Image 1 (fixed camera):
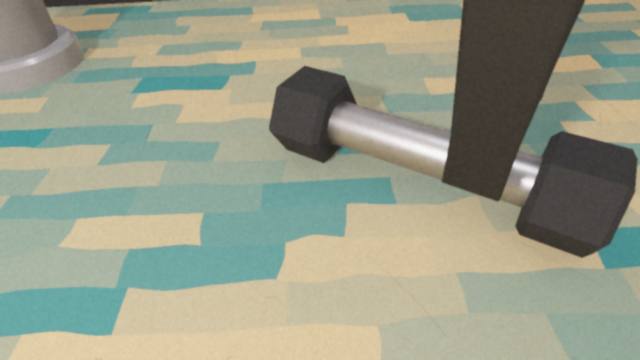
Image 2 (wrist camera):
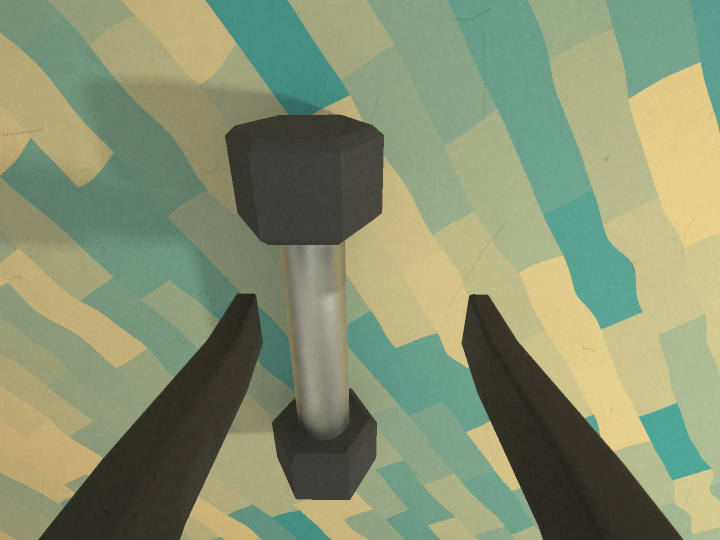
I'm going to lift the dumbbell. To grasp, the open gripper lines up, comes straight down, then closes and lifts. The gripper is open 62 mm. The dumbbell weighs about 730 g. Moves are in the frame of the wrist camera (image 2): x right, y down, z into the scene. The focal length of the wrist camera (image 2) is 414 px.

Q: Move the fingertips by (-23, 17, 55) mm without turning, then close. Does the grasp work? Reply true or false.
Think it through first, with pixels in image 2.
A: Open fingertips: (237, 344) and (379, 344)
Their height above the table: 15 mm
Way in: clear.
The fingers overlap it by 19 mm from their tips.
Width at the pads: 24 mm
Once gripped, the pads press on it head-on.
Weight: about 730 g
Center of mass: (318, 334), 11 mm horizontally from the middle of where it's gripped
The pads can hold that.
Answer: true

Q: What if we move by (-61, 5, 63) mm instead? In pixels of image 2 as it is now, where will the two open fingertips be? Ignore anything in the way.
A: (158, 315) and (294, 315)

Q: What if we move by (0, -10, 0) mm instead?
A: (259, 286) and (465, 287)

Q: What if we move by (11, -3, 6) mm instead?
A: (299, 306) and (495, 307)

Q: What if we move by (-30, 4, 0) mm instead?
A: (160, 333) and (365, 334)
